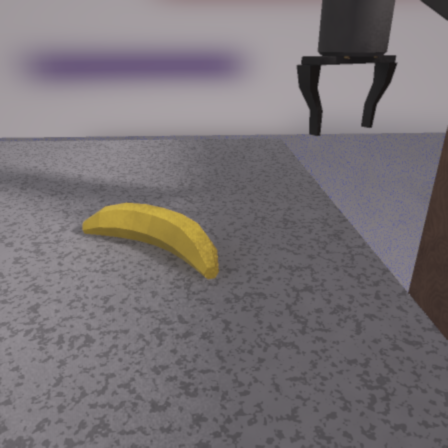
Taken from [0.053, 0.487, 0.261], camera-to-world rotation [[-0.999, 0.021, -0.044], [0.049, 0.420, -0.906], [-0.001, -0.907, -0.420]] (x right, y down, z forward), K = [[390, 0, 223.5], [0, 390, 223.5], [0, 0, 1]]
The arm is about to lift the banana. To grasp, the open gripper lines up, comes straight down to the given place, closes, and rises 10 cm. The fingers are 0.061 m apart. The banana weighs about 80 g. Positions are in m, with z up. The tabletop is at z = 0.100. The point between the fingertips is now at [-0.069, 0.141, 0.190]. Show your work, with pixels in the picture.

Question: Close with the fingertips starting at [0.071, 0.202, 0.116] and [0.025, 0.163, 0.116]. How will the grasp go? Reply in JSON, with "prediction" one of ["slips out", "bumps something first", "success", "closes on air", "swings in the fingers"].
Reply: Open fingertips: [184, 238] and [237, 218]
Their height above the table: 0.016 m
Way in: a finger hits the banana at [180, 223].
Answer: {"prediction": "bumps something first"}
